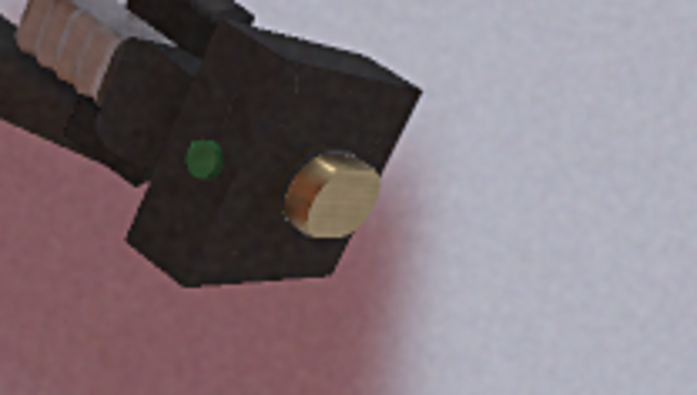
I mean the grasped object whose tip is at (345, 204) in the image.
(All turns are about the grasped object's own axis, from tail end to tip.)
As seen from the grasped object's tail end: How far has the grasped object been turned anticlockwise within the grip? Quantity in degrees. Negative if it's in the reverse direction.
+5
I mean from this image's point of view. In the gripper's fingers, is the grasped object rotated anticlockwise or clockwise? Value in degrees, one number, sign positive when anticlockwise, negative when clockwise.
-5
